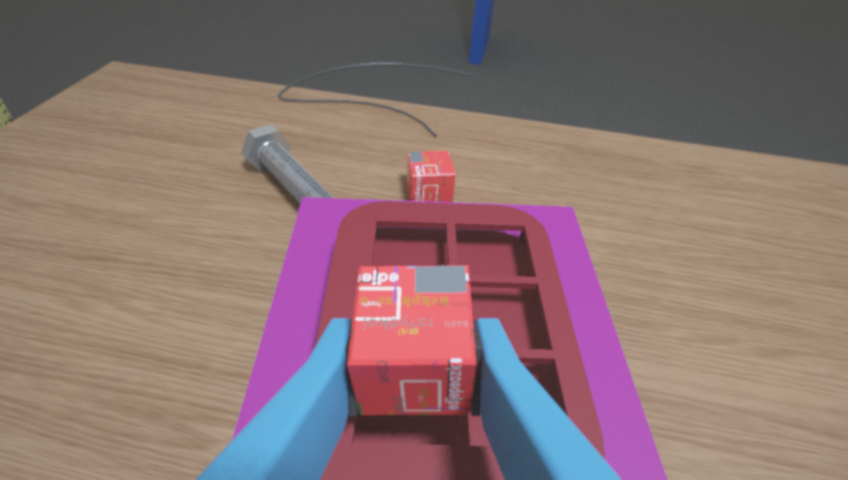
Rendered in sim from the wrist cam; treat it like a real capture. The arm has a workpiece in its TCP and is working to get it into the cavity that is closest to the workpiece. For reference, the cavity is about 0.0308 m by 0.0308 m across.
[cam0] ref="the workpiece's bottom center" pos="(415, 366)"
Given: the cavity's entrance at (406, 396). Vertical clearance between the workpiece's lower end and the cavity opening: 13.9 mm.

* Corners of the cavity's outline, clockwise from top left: (361, 353), (453, 355), (458, 445), (352, 443)
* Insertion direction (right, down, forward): [-0.04, 0.74, 0.67]
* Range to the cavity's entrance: 16.5 cm
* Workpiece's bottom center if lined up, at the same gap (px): (407, 371)
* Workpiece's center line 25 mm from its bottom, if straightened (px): (419, 312)
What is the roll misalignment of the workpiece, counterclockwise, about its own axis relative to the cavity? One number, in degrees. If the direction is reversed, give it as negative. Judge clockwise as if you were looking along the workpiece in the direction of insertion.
0.0
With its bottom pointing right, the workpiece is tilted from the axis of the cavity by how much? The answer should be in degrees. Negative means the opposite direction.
3.4
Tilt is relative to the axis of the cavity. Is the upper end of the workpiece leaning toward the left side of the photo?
Yes
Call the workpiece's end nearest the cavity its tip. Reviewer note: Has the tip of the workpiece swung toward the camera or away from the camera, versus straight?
The tip has swung 4.9° away from the camera.
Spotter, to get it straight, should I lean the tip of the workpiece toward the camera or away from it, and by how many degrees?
Toward the camera, 4.9°
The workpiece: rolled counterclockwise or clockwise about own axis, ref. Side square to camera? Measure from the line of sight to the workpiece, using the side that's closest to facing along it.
Clockwise
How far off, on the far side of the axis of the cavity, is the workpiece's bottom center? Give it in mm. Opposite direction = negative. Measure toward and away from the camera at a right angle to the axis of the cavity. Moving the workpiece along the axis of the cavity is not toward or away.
1.7
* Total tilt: 5.9°
